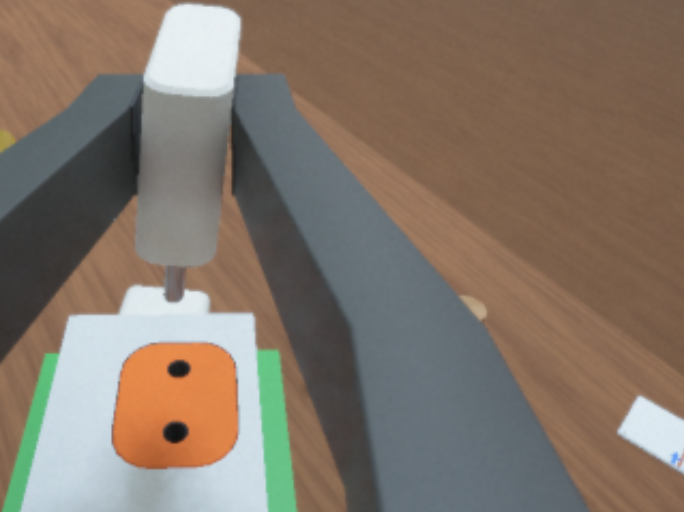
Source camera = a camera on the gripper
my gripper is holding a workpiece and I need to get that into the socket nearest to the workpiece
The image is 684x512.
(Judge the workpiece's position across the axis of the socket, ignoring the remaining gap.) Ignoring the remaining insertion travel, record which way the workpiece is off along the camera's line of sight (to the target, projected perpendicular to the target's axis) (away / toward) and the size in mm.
Toward, 4.2 mm

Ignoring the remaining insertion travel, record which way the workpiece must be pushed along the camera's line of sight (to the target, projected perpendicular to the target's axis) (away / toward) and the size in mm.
Away, 4.2 mm

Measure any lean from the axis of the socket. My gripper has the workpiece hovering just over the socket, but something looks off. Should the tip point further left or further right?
Further right.

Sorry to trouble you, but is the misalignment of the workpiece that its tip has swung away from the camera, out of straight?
Yes

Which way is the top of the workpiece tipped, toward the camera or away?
toward

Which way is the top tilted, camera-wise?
Toward the camera.

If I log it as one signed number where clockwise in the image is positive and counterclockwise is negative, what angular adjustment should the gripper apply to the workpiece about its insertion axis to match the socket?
-5°
